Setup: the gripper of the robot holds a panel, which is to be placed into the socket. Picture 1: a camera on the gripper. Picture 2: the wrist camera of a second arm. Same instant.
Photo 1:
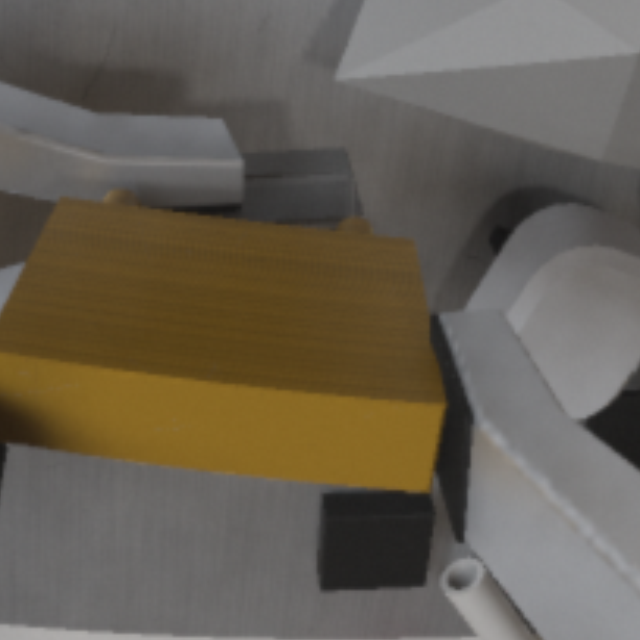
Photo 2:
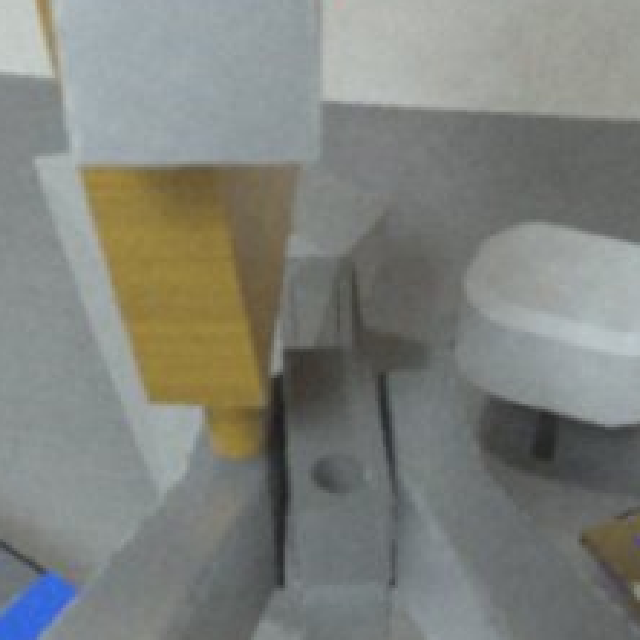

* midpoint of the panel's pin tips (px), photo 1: (238, 219)
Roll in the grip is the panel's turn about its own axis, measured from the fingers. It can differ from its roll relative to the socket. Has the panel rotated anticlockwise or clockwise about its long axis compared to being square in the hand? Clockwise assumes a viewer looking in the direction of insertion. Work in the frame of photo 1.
clockwise
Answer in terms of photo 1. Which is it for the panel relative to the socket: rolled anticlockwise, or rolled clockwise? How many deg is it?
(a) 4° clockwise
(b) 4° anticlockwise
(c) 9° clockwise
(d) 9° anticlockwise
c
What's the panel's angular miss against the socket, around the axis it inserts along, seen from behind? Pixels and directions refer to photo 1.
9 degrees clockwise
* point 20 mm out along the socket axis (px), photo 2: (326, 221)
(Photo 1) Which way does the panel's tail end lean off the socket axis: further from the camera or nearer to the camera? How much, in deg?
nearer, 7°
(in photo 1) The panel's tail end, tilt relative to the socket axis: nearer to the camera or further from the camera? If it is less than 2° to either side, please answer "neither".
nearer
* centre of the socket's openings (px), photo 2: (326, 367)
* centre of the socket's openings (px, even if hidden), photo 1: (219, 253)
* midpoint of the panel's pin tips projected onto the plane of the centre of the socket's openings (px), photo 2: (258, 352)
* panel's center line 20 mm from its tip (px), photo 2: (228, 189)
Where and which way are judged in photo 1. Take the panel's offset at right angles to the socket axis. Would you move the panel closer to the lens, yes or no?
No
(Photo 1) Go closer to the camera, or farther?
Farther.
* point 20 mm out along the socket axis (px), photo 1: (224, 327)
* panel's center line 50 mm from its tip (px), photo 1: (213, 393)
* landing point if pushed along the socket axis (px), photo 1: (237, 207)
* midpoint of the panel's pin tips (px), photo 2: (256, 328)
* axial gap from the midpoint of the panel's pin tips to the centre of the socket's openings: 3.6 mm
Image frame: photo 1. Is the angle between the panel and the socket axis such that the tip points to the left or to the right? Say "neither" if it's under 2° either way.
right
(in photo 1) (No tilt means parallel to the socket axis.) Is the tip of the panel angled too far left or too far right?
Too far right
